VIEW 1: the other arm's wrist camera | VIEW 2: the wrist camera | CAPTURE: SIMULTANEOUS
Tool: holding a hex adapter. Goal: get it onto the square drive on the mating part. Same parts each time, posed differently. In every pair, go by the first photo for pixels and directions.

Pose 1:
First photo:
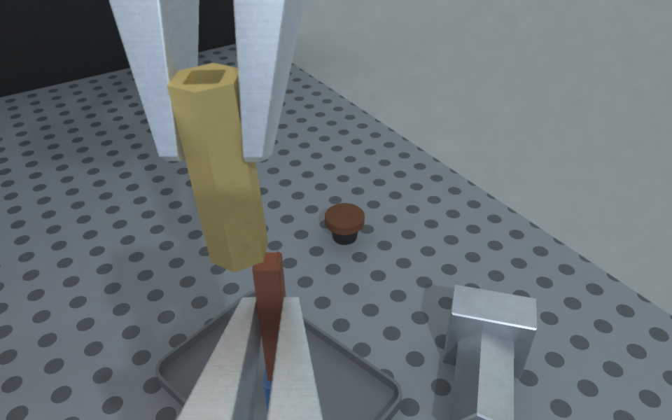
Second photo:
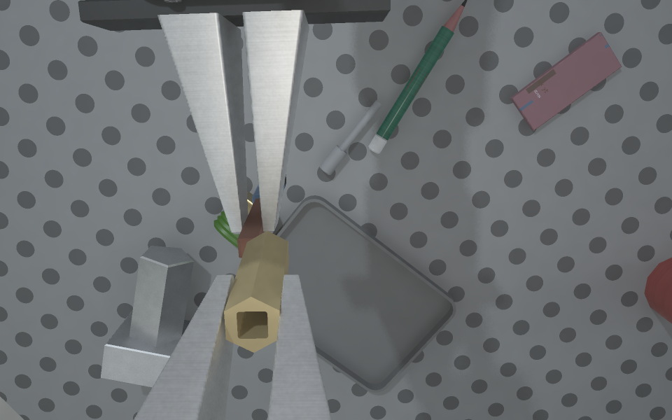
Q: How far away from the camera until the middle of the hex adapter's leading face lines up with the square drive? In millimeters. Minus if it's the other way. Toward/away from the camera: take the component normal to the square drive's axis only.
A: -1.9
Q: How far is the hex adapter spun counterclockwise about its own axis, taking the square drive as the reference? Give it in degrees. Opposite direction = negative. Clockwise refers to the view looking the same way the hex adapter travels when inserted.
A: -2
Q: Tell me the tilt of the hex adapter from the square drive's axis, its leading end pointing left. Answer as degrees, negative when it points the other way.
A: -2
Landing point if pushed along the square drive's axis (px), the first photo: [240, 256]
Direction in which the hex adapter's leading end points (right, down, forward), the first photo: [0.04, 0.81, 0.59]

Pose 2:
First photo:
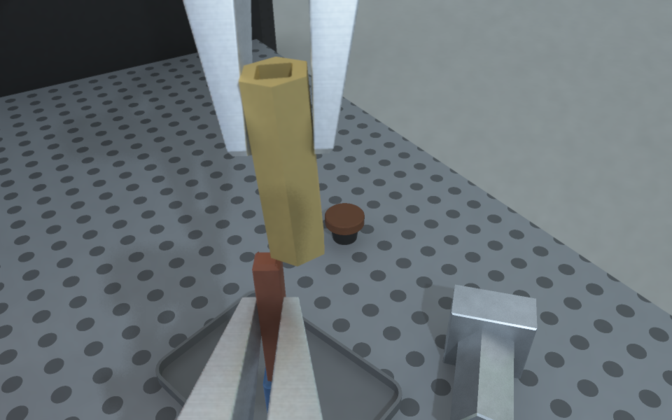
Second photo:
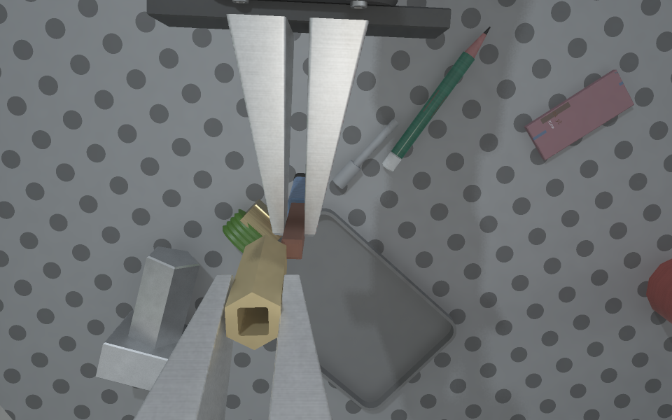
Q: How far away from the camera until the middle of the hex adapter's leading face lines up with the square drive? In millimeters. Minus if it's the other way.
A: -0.3
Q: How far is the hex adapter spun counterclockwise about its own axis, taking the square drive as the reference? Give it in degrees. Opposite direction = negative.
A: +2
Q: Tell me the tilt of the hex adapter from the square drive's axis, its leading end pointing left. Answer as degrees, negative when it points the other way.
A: -3
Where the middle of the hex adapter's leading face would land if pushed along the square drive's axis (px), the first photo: [298, 254]
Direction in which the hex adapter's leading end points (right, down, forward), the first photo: [0.06, 0.79, 0.61]

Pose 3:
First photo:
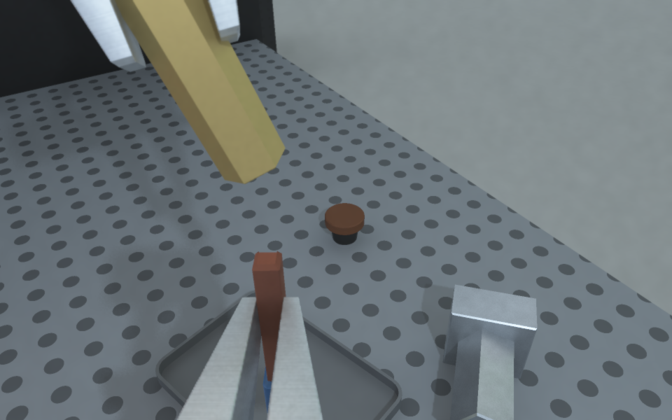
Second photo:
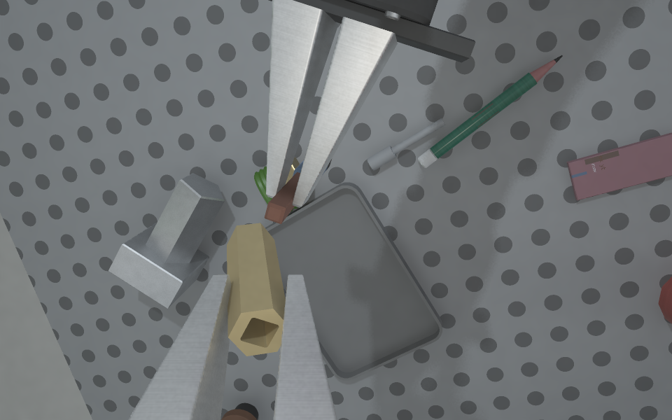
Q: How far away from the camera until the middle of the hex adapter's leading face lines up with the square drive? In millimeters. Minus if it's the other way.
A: 0.0
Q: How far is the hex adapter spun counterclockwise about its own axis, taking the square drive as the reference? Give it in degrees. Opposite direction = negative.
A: -12
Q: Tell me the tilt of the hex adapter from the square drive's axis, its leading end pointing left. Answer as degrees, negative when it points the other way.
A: -21
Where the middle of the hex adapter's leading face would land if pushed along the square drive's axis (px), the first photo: [266, 258]
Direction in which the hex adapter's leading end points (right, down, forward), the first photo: [0.38, 0.76, 0.53]

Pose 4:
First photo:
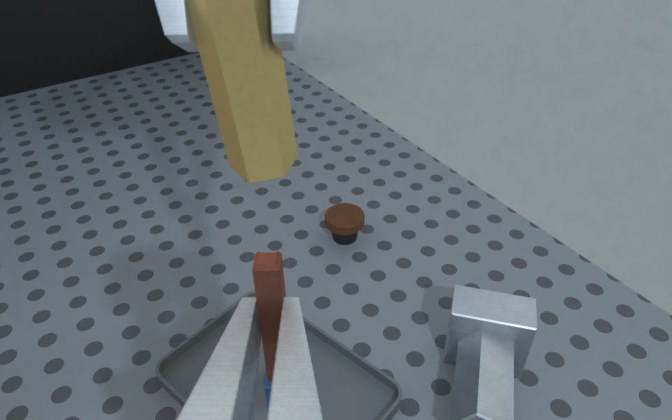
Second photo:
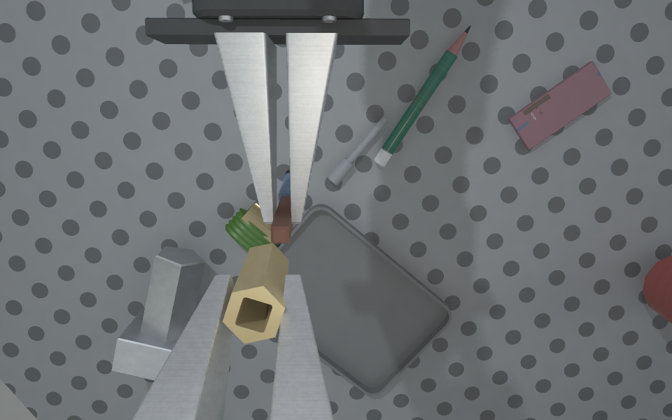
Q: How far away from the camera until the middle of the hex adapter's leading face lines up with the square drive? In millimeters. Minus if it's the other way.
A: +0.4
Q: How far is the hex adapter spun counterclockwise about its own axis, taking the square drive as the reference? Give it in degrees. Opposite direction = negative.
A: -19
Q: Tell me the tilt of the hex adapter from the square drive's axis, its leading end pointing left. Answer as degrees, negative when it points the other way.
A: -5
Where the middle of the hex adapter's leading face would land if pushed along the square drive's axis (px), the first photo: [274, 258]
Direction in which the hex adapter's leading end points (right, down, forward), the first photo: [0.07, 0.73, 0.68]
